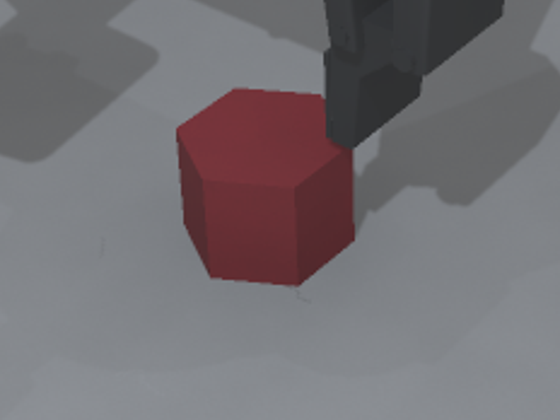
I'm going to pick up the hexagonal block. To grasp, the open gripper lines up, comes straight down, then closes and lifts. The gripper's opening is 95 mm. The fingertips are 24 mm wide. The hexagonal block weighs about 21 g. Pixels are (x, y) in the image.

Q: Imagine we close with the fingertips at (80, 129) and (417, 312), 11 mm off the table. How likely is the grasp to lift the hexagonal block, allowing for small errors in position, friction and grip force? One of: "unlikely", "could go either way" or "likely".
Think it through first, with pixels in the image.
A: Way in: clear.
The fingers overlap it by 15 mm from their tips.
Width at the pads: 32 mm
Once gripped, the pads press on it head-on.
Weight: about 21 g
Center of mass: (266, 185), 9 mm horizontally from the middle of where it's gripped
The pads can hold that.
Answer: likely
